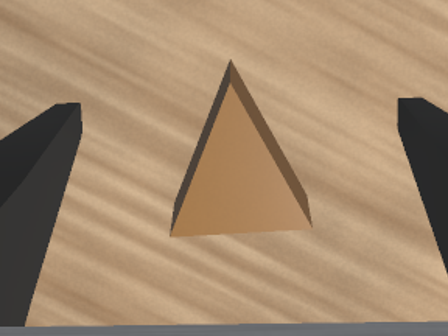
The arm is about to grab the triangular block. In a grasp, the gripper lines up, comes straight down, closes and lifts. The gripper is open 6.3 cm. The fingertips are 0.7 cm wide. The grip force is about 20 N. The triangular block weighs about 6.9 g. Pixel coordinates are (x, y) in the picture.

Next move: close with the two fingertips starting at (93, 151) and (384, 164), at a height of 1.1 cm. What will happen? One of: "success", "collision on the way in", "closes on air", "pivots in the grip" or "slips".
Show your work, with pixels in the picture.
Way in: clear.
The fingers overlap it by 0.3 cm from their tips.
Width at the pads: 1.9 cm
Once gripped, the pads press on it about 25° from head-on.
Weight: about 6.9 g
Center of mass: (237, 168), 0.4 cm horizontally from the middle of where it's gripped
The pads can hold that.
Answer: success
